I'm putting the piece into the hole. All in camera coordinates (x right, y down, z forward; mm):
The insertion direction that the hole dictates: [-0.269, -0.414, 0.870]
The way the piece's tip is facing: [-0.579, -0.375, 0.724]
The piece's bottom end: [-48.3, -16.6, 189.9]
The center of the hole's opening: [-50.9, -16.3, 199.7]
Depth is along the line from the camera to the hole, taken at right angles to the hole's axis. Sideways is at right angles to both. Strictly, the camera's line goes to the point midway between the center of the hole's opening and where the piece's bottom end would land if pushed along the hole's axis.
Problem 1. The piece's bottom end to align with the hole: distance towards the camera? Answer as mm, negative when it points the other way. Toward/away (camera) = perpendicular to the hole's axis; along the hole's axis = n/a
-5
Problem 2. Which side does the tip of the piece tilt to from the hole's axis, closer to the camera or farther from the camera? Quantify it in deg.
2.1° closer
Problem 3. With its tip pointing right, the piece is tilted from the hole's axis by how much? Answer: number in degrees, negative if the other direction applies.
-19.8
